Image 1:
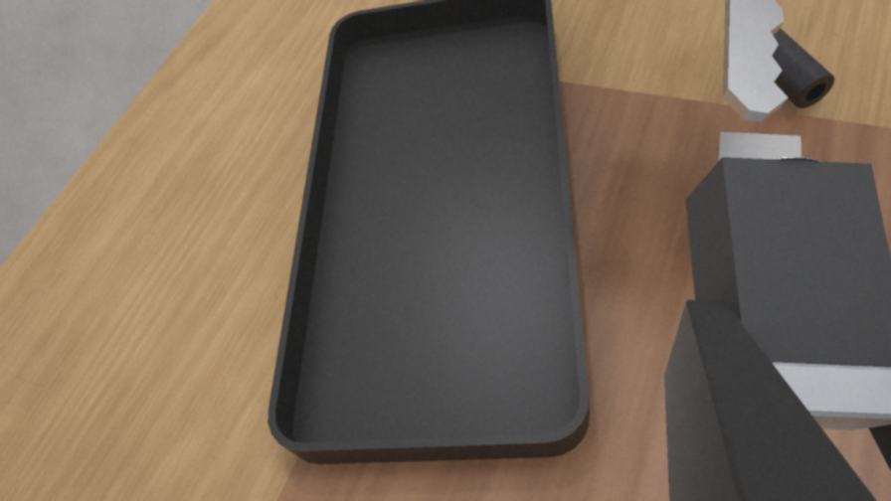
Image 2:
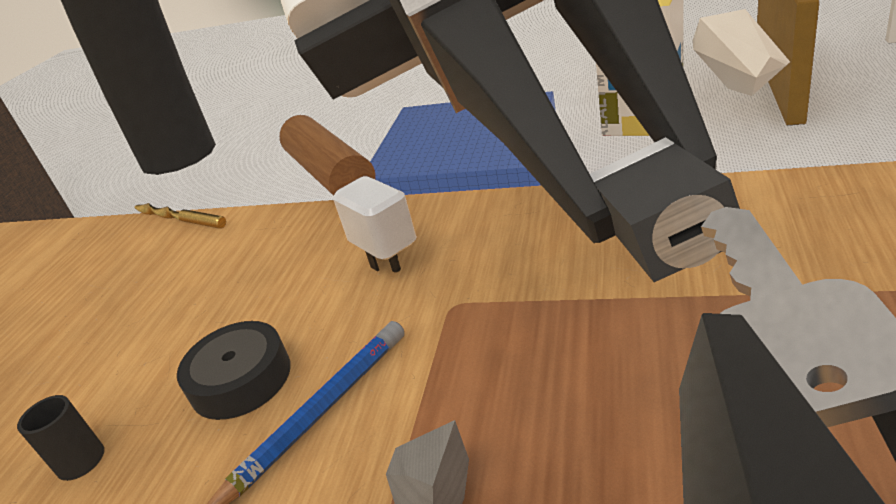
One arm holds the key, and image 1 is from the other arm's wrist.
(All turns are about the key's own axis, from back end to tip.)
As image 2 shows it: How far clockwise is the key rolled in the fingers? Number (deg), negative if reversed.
-27
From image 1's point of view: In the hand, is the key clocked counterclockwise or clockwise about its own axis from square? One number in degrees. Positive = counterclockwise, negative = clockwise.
-27
